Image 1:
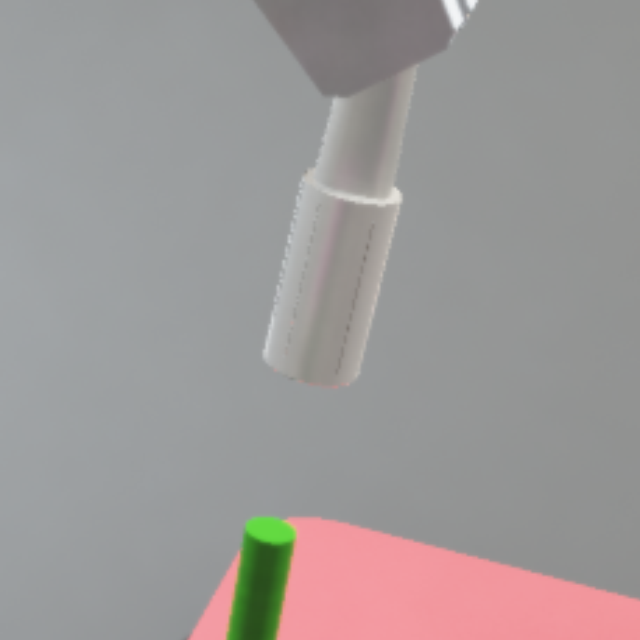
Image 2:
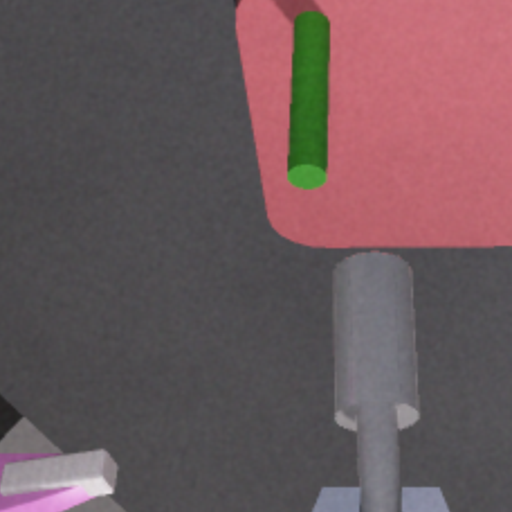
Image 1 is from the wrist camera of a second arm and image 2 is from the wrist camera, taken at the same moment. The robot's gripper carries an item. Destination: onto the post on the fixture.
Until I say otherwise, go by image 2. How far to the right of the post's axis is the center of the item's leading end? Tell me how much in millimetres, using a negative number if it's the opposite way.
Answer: +9.1

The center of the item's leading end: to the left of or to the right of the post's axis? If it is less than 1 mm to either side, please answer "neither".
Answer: right

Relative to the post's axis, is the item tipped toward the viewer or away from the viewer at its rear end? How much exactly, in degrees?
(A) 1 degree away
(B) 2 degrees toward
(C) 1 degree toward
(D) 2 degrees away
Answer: D

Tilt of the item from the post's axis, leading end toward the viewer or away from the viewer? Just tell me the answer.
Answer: toward

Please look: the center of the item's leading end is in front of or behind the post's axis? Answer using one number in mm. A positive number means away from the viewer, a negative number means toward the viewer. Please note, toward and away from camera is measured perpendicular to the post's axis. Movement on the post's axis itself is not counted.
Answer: -0.8

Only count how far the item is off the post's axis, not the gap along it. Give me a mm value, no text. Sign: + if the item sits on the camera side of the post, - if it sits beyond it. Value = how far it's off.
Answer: 0.8

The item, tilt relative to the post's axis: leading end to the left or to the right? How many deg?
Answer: 1 degree left
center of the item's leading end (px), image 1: [310, 366]
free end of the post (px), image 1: [271, 529]
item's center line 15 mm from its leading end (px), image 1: [340, 236]
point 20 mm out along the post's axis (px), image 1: [301, 361]
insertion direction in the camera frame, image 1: [-0.18, 0.87, 0.46]
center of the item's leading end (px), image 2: [372, 271]
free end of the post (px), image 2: [307, 177]
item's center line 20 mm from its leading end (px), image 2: [376, 412]
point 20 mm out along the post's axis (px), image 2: [303, 301]
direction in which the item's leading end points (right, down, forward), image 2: [-0.03, -0.89, 0.45]
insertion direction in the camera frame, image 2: [-0.01, -0.88, 0.48]
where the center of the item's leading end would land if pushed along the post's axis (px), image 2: [371, 174]
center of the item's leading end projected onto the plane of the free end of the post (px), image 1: [287, 493]
